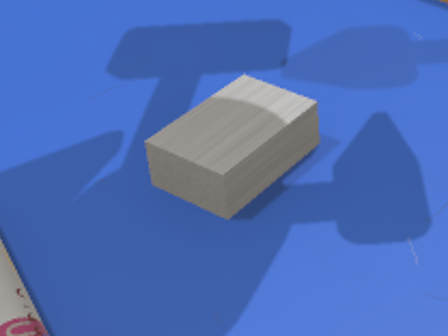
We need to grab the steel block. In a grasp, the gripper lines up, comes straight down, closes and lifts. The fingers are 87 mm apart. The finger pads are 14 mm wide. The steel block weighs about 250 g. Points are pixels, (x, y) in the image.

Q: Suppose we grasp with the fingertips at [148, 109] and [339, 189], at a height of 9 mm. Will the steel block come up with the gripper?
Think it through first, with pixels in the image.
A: Way in: clear.
The fingers overlap it by 9 mm from their tips.
Width at the pads: 34 mm
Once gripped, the pads press on it head-on.
Weight: about 250 g
Center of mass: [236, 142], 2 mm horizontally from the middle of where it's gripped
The pads can hold that.
Answer: Yes
